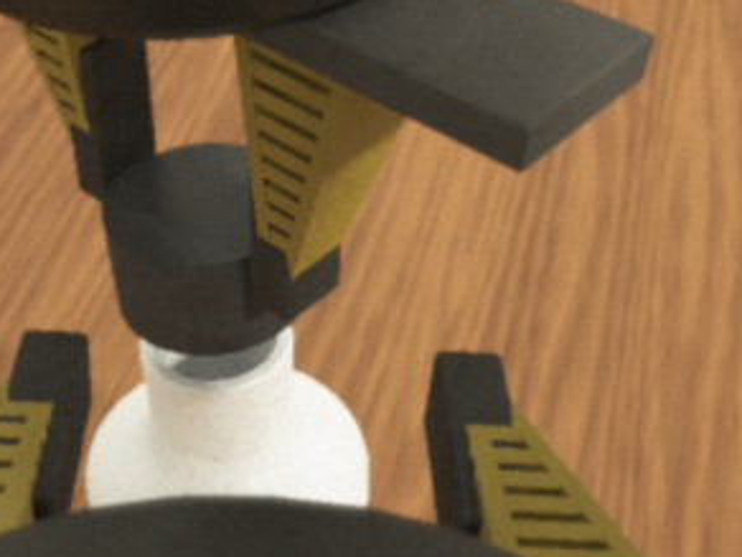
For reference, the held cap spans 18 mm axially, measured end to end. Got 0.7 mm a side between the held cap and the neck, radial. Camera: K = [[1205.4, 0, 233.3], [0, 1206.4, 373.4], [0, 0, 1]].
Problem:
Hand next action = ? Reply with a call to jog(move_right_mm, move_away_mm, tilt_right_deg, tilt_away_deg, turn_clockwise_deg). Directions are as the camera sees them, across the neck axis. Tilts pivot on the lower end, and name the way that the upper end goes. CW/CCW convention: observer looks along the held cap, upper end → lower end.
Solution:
jog(-0.3, -0.1, 2, -1, 0)
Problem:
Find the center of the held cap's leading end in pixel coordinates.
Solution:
(213, 291)
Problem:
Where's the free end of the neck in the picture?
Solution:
(215, 335)
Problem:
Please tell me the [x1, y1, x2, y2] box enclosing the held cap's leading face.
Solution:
[118, 232, 308, 357]
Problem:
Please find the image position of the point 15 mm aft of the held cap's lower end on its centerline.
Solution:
(204, 218)
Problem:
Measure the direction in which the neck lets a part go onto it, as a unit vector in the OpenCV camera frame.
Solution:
[0.05, 0.70, 0.72]
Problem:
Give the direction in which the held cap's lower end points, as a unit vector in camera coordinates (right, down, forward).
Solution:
[0.08, 0.71, 0.70]
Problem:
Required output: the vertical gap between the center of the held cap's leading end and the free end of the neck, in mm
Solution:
10.1 mm
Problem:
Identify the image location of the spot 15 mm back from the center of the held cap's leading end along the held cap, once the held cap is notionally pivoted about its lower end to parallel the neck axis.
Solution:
(207, 219)
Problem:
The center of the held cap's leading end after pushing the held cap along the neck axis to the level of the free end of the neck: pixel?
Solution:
(217, 335)
